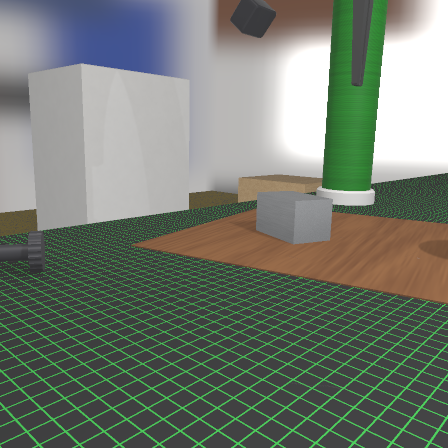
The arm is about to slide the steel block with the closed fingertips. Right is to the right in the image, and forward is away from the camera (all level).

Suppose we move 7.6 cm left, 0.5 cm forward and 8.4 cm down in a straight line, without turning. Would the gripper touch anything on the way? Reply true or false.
false
